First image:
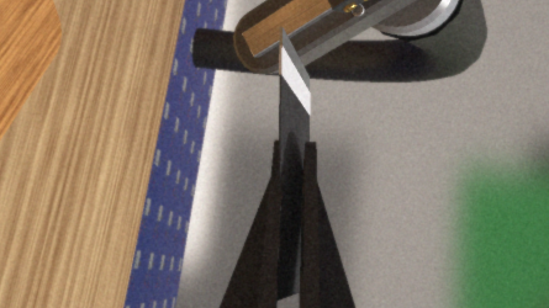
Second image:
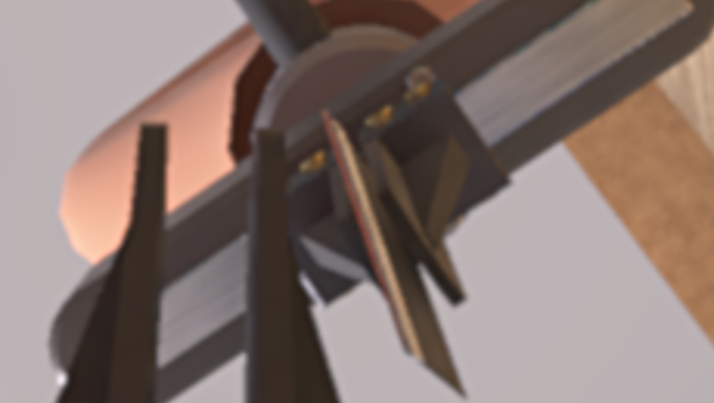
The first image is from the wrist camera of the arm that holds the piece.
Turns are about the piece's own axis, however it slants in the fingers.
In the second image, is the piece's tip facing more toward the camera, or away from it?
Toward

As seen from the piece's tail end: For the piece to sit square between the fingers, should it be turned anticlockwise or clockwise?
Clockwise

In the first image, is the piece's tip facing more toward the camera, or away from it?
Away

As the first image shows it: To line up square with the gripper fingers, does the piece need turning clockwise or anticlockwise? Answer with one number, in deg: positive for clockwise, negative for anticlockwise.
+13

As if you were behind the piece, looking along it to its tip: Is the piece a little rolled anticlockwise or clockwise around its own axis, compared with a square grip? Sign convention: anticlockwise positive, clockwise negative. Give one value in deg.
+13
